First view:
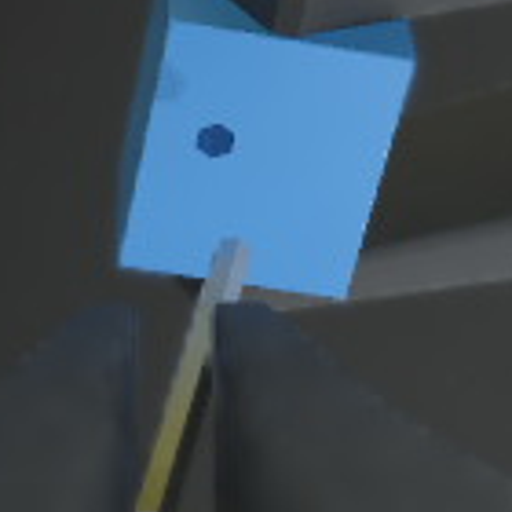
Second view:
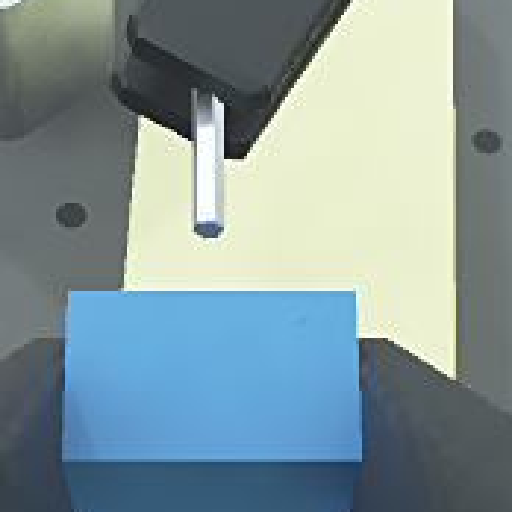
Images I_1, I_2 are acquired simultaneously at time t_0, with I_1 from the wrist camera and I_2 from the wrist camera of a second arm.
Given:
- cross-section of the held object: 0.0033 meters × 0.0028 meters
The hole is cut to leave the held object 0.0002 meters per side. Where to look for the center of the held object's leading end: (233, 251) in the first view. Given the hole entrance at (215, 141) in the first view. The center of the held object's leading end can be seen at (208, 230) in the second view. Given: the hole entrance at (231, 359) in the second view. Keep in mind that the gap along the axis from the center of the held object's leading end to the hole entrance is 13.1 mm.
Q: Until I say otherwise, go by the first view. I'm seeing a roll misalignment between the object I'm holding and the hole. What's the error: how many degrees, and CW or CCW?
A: 12° CW
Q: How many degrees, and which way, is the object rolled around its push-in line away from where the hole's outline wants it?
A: 12° clockwise.
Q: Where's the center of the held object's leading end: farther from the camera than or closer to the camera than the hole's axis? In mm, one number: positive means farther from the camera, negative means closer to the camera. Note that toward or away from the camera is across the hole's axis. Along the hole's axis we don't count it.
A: 2.6
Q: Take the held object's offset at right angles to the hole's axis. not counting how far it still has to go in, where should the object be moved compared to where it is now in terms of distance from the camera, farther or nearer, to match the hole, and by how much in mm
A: nearer, 2.6 mm
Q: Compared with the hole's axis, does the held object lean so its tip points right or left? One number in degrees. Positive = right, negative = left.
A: 11
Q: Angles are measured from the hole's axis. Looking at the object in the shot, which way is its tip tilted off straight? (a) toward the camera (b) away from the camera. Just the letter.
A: b
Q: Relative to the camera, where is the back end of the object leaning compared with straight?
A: Toward the camera
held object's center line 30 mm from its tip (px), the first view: (164, 474)
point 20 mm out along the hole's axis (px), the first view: (222, 275)
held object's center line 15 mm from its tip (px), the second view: (208, 118)
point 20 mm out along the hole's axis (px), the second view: (231, 178)
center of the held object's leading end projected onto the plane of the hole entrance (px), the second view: (208, 352)
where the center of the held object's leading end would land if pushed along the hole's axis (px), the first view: (228, 165)
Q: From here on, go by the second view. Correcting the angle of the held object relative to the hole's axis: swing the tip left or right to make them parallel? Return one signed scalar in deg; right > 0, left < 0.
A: 0
